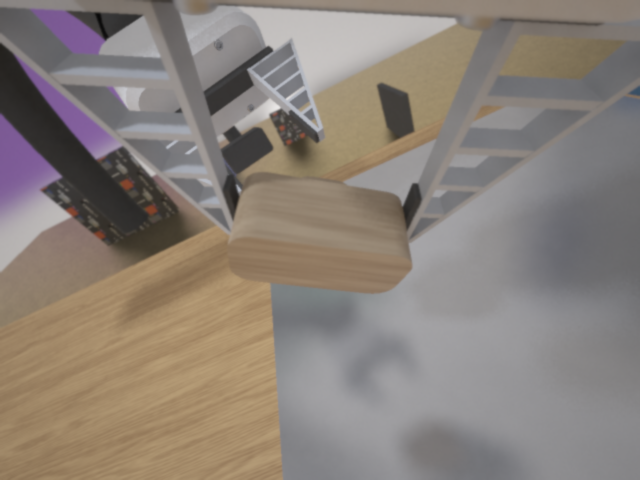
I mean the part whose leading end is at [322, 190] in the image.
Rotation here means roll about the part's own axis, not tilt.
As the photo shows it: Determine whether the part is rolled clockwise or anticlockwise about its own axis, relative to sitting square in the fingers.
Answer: Clockwise
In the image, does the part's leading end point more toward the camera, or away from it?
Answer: Away
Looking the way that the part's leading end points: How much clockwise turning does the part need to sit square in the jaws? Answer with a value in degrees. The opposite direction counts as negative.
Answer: -9
